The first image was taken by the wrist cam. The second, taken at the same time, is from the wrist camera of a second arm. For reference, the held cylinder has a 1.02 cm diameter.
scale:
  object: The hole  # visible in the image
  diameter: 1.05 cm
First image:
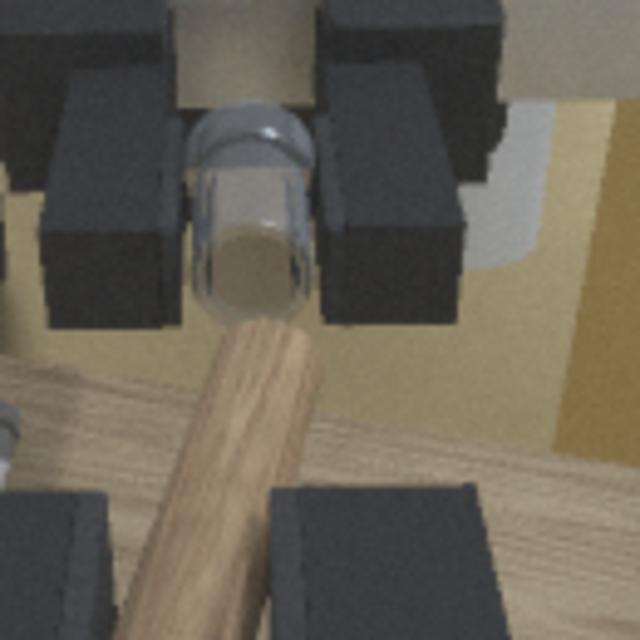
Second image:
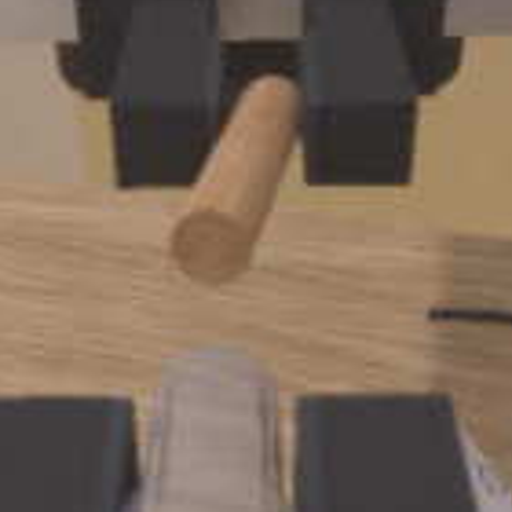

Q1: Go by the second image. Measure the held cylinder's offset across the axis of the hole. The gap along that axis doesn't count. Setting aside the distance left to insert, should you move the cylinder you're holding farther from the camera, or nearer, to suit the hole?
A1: Farther

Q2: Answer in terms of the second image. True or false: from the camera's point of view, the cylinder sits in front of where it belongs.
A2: True

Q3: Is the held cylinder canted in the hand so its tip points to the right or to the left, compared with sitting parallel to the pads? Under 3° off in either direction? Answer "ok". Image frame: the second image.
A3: Left

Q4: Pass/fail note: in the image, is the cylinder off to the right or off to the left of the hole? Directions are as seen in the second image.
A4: Off to the left

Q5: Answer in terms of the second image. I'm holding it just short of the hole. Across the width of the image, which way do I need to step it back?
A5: To the right.
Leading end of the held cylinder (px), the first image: [268, 367]
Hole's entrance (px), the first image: [252, 278]
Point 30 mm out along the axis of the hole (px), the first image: [256, 434]
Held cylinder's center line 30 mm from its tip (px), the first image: [205, 571]
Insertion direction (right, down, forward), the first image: [0.00, -0.66, 0.75]
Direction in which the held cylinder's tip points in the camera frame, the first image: [0.19, -0.66, 0.73]
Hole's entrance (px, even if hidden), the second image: [216, 398]
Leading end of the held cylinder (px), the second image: [210, 247]
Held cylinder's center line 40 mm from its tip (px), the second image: [267, 124]
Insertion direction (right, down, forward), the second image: [-0.01, 0.66, -0.75]
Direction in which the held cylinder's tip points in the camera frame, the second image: [-0.19, 0.64, -0.74]
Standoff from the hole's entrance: 25.3 mm
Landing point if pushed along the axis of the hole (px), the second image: [203, 365]
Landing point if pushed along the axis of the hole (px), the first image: [263, 242]

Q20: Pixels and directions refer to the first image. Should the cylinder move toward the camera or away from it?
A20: away

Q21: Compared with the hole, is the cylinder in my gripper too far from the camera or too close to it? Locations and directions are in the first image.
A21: It's too close to the camera.

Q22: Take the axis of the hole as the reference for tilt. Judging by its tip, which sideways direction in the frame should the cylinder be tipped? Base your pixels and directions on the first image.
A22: Left
